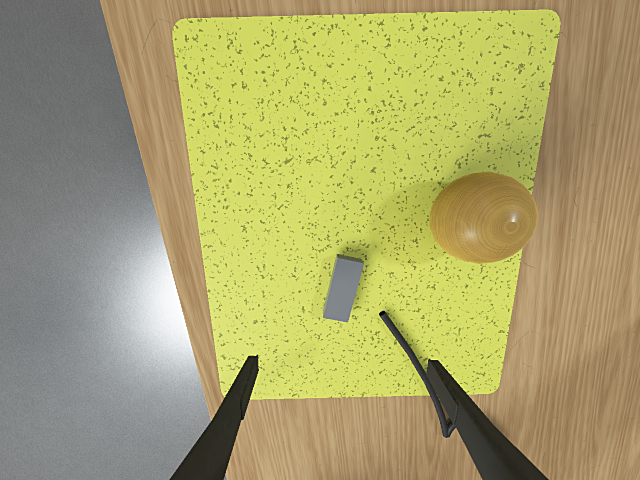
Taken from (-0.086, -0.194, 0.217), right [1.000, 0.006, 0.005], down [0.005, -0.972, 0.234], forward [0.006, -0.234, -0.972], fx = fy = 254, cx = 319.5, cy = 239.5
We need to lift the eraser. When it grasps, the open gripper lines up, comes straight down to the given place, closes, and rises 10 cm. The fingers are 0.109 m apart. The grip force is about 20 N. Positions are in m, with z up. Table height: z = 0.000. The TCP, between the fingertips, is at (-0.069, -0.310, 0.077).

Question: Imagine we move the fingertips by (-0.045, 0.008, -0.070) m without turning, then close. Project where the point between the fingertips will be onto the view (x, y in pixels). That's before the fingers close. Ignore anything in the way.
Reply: (287, 301)

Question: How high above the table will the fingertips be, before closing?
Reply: 0.007 m

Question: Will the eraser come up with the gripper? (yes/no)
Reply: no

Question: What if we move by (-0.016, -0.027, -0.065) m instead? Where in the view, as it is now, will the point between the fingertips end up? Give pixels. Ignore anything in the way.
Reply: (317, 339)

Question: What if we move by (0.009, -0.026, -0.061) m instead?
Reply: (346, 341)

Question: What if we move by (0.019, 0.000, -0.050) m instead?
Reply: (360, 322)

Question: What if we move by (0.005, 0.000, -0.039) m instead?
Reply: (345, 329)
